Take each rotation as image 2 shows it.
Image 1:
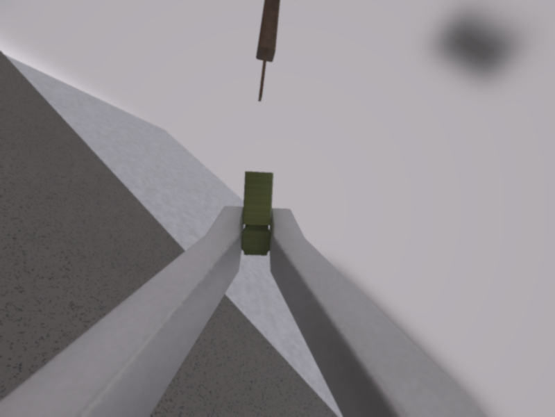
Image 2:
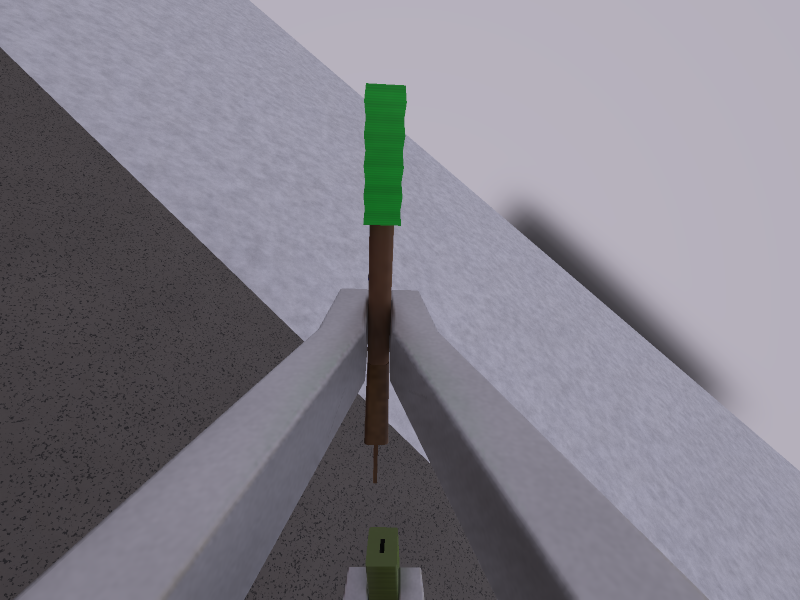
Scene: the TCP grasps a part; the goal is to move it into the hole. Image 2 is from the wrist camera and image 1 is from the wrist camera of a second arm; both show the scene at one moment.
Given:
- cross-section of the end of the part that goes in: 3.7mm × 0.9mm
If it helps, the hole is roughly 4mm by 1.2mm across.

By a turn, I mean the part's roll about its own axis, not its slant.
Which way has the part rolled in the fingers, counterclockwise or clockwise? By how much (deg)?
Counterclockwise, 2 degrees
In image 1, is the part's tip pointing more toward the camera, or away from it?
Toward
